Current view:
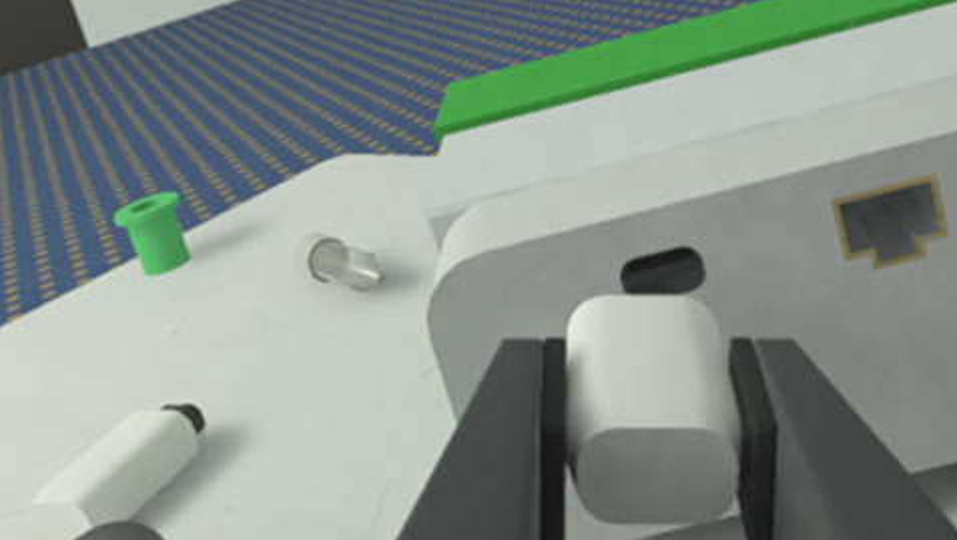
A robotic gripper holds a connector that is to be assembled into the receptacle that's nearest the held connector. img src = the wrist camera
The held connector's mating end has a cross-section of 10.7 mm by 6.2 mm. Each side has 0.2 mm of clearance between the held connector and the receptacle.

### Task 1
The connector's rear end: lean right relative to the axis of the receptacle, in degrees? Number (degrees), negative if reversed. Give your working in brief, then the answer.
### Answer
Tip at (639, 318)
30 mm back along its center line: (653, 445)
If it were straight, that would be at (655, 452)
The difference has a component of 1.2 px left
At about 10.57 px/mm, that's 1.2 / 10.57 = 0.1 mm
Its rear end leans asin(0.1 / 30) = 0° that way
Final answer: 0

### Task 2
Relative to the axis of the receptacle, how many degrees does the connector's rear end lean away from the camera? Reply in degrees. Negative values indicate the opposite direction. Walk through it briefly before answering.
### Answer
If it were straight, the connector would be seen about 25° from end-on
It's seen about 23° from end-on
Its rear end leans 25 - 23 = 2° closer to the camera, so its tip points farther from the camera
Final answer: -2

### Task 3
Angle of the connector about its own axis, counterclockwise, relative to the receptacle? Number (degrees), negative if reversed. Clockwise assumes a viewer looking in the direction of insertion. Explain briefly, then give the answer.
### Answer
Across its tip, its midline runs from (593, 318) to (685, 318)
Matched to the receptacle, that would run from (595, 329) to (684, 307)
So it's rolled about 15° clockwise
Final answer: -15
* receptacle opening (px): (662, 275)
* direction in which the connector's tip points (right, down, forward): [0.01, -0.22, 0.97]
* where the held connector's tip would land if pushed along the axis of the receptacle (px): (632, 258)
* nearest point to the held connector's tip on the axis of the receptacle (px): (673, 336)
